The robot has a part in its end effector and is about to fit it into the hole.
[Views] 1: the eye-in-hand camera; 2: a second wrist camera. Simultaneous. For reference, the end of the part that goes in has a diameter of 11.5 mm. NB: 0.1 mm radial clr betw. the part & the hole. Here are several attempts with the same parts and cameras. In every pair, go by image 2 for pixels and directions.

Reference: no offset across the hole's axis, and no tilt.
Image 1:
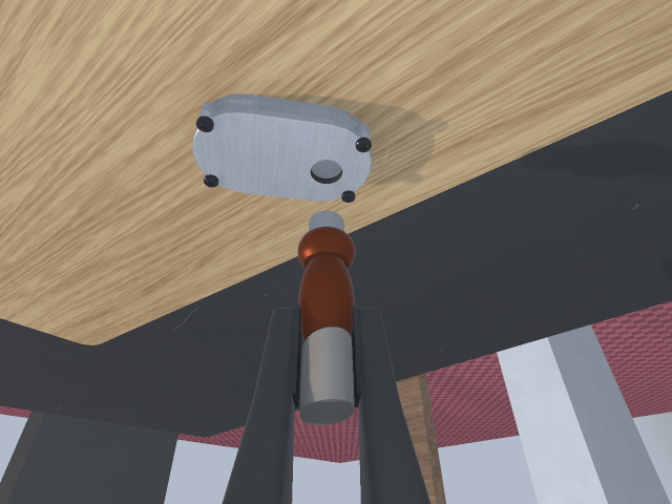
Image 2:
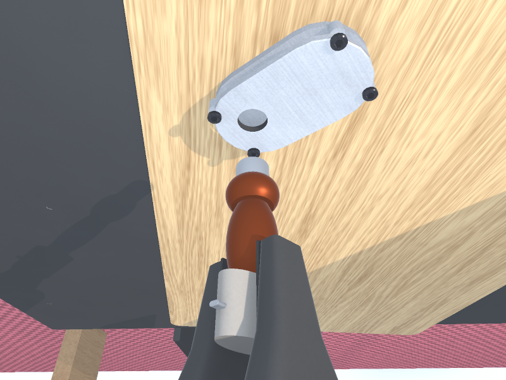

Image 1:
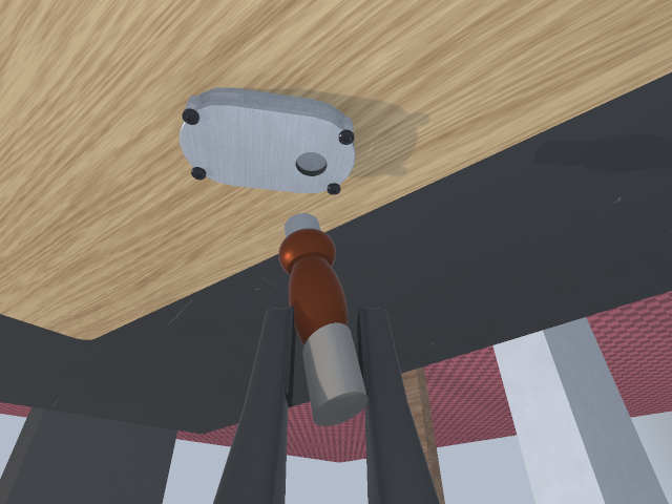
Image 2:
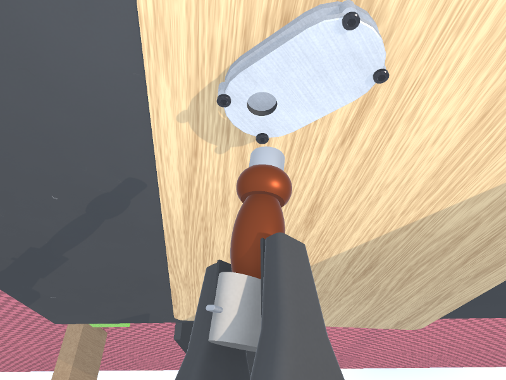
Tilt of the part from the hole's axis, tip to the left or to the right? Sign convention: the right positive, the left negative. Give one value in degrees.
7.0
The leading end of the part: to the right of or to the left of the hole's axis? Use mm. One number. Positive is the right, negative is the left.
2
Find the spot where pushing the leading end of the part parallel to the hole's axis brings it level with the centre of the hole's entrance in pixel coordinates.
(265, 99)
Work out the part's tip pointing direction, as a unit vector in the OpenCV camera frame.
[0.12, -0.88, 0.46]

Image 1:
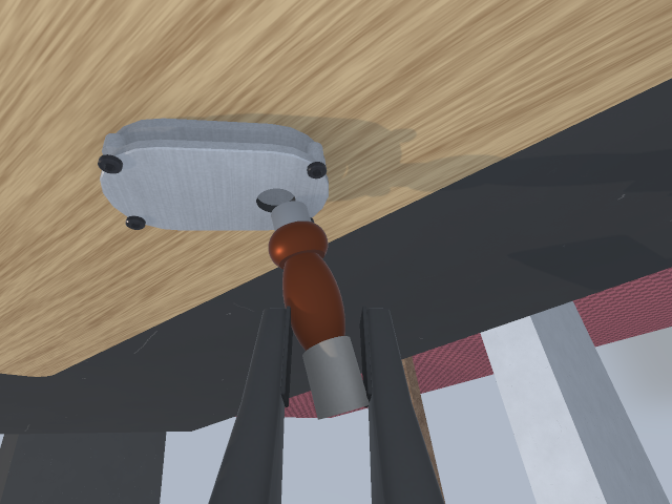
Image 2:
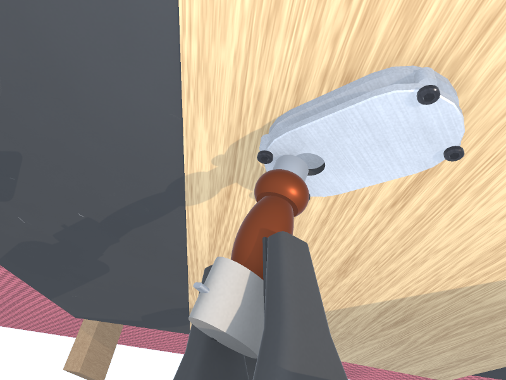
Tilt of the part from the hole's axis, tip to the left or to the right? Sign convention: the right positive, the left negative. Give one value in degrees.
11.9
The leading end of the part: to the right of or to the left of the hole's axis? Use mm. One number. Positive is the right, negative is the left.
-5
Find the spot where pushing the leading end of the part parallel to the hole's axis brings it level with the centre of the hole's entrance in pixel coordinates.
(292, 163)
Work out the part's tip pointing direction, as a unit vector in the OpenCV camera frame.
[0.35, -0.77, 0.54]

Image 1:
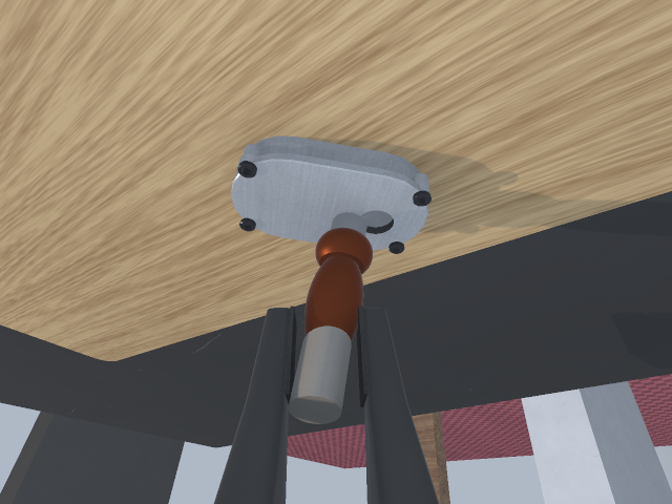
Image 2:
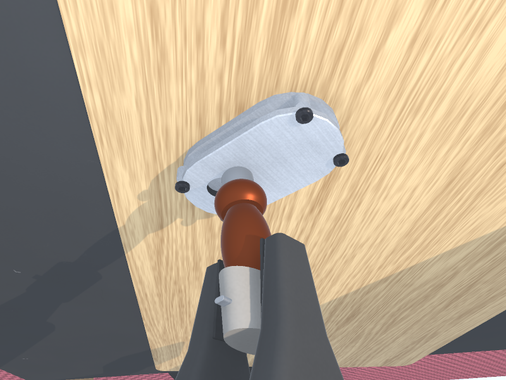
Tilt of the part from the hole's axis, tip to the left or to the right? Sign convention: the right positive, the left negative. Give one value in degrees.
-4.5
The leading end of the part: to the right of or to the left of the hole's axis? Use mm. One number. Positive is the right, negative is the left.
5
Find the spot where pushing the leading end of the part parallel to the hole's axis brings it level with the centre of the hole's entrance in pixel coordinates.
(236, 176)
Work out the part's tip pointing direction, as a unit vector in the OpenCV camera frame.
[-0.13, -0.72, 0.69]
